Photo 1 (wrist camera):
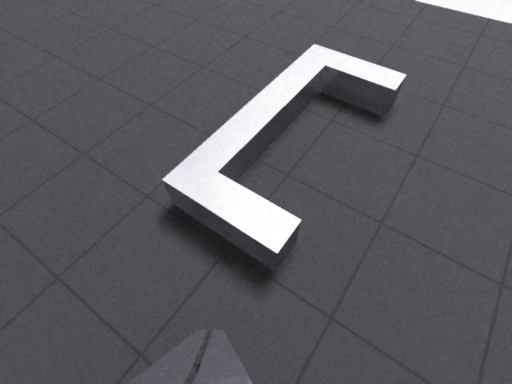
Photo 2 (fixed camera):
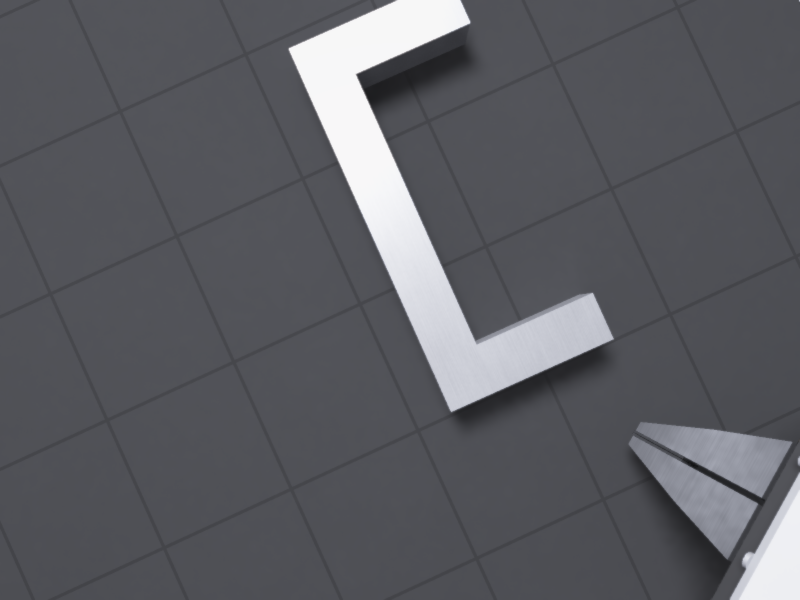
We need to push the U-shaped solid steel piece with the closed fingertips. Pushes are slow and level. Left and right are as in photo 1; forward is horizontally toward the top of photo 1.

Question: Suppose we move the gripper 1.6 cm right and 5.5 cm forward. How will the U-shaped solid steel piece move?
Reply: It slides along with almost no turn.
